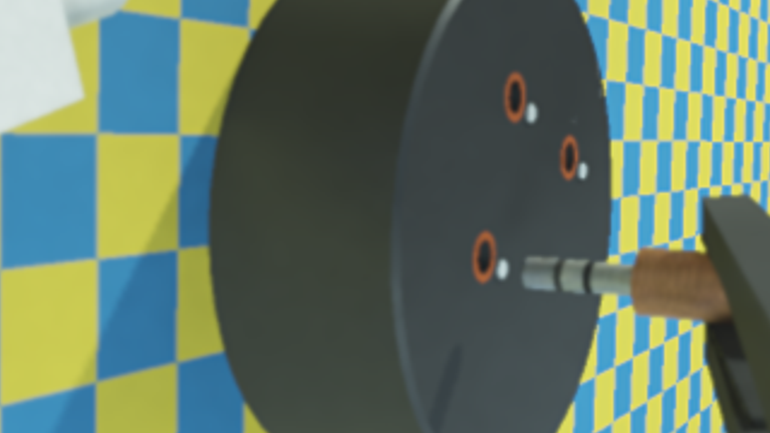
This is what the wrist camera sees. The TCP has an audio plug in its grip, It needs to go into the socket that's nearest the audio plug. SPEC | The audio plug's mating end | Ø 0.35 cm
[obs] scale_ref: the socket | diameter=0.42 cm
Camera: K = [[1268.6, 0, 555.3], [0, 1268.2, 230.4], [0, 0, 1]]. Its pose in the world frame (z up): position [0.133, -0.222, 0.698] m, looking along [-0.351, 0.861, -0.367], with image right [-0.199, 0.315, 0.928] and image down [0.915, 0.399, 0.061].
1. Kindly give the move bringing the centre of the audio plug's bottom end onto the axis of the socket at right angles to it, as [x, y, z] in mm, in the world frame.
[-1.2, -0.7, 0.0]
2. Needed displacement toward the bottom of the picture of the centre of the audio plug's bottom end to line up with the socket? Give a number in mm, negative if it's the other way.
-1.3
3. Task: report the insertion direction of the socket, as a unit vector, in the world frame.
[0.00, 0.00, -1.00]
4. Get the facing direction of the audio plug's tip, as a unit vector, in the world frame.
[0.00, 0.00, -1.00]
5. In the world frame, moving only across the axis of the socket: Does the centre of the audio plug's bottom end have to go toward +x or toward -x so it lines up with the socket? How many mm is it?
-x, 1.2 mm
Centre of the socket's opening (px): (484, 257)
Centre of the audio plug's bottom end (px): (524, 272)
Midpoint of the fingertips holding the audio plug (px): (723, 272)
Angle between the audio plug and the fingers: 66°
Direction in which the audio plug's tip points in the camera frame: [-0.93, -0.06, 0.37]
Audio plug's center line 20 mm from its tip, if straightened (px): (694, 285)
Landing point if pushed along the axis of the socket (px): (484, 268)
